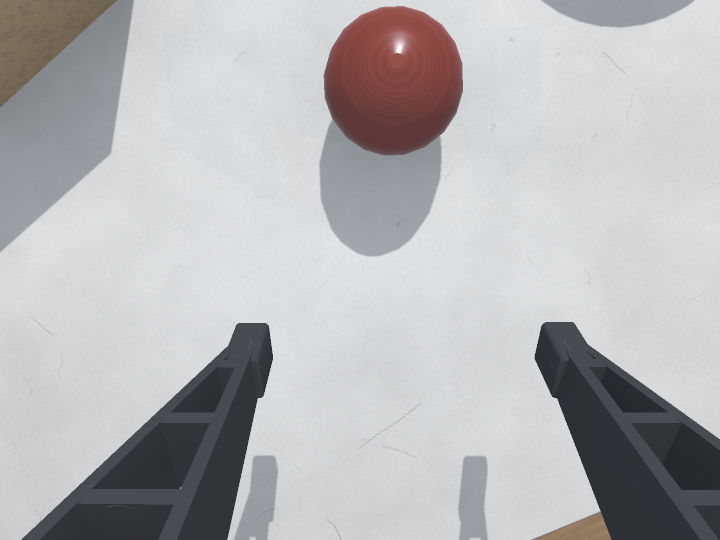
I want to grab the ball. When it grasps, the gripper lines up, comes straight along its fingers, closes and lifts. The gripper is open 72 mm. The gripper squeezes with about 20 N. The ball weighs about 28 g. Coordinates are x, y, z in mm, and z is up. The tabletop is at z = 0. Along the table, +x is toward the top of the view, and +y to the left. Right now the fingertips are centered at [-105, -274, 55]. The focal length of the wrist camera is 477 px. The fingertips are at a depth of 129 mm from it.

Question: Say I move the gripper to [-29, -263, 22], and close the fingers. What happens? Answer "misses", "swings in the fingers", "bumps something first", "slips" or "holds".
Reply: holds
